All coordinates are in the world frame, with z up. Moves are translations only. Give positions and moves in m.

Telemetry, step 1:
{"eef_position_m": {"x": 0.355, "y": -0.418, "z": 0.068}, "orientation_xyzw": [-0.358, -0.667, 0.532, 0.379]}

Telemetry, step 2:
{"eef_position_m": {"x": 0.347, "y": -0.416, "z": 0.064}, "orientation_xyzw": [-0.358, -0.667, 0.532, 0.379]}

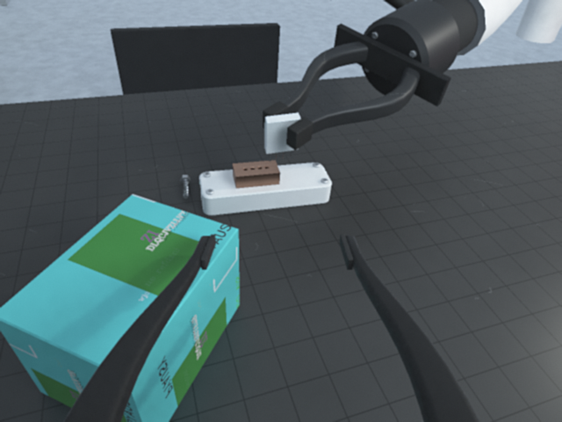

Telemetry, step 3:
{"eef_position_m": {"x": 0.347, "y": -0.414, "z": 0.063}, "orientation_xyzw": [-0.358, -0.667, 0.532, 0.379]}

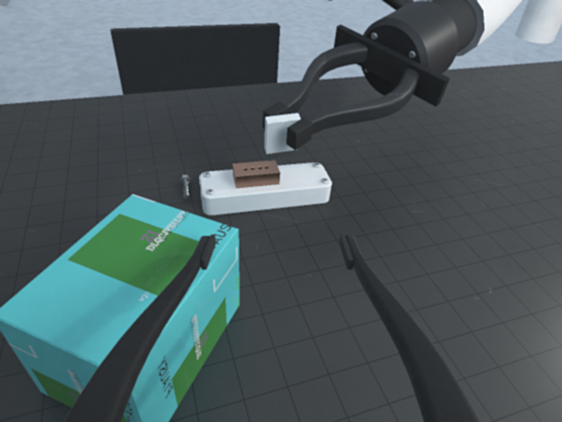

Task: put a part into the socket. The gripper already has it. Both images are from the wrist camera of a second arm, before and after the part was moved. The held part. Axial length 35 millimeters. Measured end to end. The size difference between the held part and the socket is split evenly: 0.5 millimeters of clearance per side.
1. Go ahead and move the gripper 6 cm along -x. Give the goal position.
{"x": 0.287, "y": -0.414, "z": 0.063}
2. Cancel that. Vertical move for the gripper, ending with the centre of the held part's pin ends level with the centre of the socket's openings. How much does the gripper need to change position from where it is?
{"x": 0.000, "y": 0.000, "z": -0.010}
